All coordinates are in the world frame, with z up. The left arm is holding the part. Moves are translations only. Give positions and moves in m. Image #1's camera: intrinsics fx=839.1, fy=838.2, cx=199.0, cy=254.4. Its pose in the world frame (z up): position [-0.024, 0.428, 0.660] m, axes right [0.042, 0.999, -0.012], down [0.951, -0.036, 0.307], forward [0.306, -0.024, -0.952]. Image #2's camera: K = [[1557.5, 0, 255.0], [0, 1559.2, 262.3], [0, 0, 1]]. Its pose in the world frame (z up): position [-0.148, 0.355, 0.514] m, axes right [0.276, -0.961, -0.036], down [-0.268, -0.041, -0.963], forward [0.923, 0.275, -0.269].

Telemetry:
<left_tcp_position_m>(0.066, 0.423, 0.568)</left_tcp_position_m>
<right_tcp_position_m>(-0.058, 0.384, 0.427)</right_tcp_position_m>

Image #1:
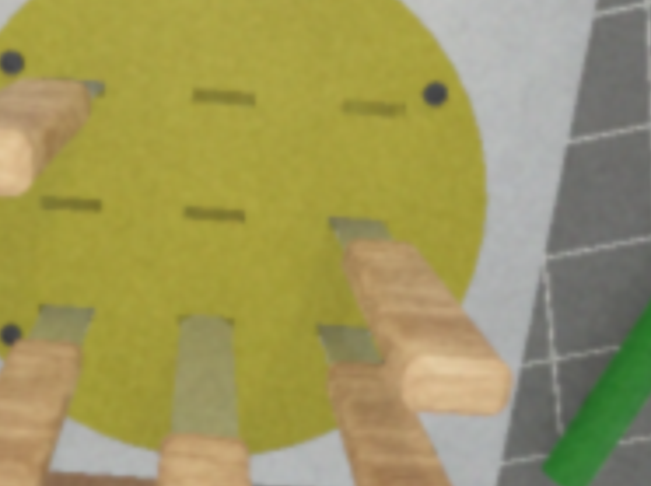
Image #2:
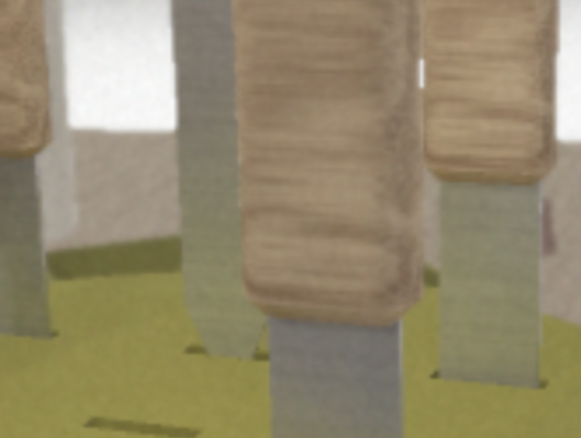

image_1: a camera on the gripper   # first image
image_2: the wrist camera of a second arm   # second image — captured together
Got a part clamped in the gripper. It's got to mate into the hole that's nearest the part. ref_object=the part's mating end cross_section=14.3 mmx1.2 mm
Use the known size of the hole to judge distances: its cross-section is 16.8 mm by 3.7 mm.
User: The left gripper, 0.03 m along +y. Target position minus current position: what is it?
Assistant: (0.000, 0.030, 0.000)
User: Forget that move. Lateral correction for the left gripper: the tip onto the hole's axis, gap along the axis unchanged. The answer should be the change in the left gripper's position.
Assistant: (0.002, 0.000, 0.000)
